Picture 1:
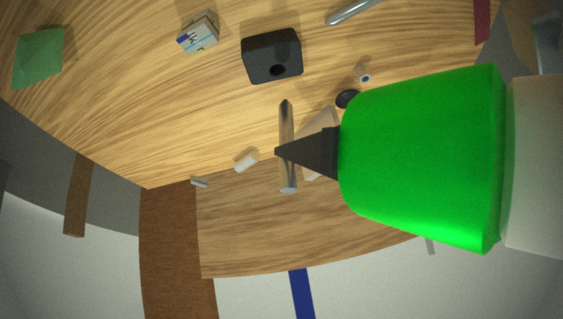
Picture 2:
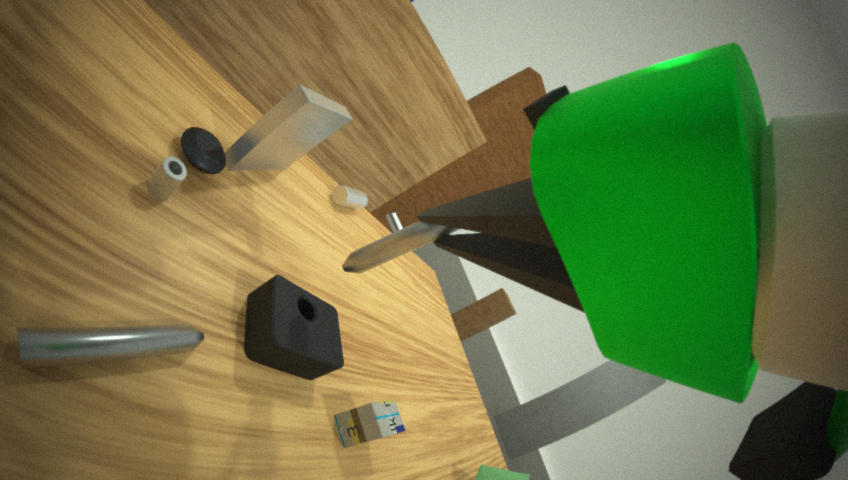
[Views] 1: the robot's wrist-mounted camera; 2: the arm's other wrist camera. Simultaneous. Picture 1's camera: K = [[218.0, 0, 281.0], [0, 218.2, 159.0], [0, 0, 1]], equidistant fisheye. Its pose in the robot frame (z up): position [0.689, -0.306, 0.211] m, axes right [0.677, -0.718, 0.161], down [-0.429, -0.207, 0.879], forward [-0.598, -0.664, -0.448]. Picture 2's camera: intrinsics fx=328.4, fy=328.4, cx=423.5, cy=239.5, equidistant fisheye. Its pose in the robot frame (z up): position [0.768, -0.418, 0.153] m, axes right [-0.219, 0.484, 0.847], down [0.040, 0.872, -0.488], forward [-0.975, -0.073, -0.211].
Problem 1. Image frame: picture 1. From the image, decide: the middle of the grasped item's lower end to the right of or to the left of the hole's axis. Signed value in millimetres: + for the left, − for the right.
-1
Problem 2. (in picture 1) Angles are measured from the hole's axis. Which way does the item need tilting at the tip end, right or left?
Left
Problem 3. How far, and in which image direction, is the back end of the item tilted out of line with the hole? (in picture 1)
8° to the left
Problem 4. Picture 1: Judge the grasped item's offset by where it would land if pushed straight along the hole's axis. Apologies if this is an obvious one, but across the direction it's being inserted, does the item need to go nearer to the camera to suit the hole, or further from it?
nearer
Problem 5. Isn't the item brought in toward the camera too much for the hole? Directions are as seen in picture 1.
No
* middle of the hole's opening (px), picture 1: (277, 70)
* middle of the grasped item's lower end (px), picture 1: (285, 100)
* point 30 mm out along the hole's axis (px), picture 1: (282, 89)
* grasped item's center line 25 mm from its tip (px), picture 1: (286, 120)
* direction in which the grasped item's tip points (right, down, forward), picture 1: [-0.02, -0.90, 0.44]
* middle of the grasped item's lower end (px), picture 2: (344, 268)
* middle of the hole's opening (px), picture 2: (307, 308)
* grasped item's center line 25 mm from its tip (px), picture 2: (379, 252)
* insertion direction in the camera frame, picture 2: [-0.85, 0.49, 0.21]
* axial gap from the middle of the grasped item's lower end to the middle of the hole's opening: 33 mm
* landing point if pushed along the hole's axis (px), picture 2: (306, 291)
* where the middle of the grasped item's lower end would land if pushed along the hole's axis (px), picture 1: (280, 79)
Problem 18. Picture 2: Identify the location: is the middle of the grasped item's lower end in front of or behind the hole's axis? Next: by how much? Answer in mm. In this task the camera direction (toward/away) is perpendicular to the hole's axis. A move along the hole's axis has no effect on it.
8 mm behind
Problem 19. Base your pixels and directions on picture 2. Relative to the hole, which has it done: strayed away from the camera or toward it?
away
